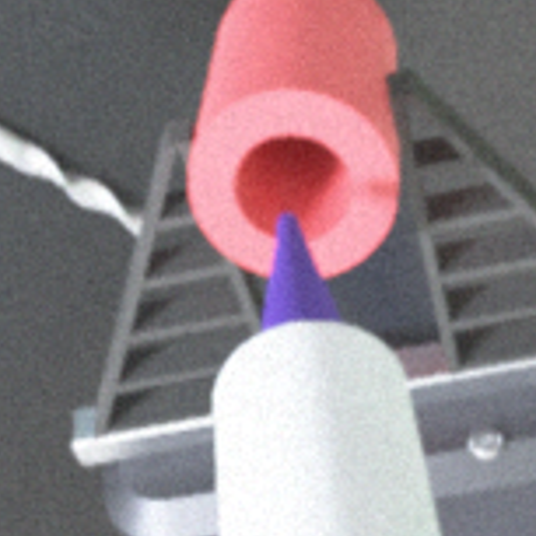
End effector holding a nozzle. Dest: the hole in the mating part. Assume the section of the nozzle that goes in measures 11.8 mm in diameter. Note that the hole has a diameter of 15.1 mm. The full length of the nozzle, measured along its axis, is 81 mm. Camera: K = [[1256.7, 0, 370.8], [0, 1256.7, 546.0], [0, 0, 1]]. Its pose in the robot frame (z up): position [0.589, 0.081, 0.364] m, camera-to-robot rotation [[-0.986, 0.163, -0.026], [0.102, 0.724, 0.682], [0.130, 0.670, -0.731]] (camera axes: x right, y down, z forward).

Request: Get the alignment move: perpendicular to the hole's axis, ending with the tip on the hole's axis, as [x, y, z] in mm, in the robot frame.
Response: [0.2, 1.6, -0.1]
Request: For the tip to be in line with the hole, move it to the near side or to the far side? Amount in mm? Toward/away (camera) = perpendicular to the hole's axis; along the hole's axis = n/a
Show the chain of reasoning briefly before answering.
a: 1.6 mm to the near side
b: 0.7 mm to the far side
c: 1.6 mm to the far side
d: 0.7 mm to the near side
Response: Tip at [287, 221], hole at [293, 189]
Gap along the axis ≈ 10.2 mm
Pushed straight in, it lands at [292, 178]
Its miss has a component of 11.4 px to the near side
Scale that way ≈ 7.18 px/mm
Offset = 11.4 / 7.18 = 1.6 mm
Final answer: c
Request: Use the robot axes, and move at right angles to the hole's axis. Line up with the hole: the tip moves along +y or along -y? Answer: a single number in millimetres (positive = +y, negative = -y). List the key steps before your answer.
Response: Move right ≈ 0.2 mm, along [-0.96, 0.24, 0.13]
Move to the far side ≈ 1.6 mm, along [0.24, 0.97, -0.07]
y: 0.2 × 0.24 + 1.6 × 0.97 = 1.6 mm
Final answer: 1.6
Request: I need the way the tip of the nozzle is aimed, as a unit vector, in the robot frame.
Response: [-0.02, -0.06, -1.00]
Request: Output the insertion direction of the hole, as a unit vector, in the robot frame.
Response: [-0.14, -0.03, -0.99]
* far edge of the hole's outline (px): [287, 241]
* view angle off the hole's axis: 30 degrees
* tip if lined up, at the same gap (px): [288, 232]
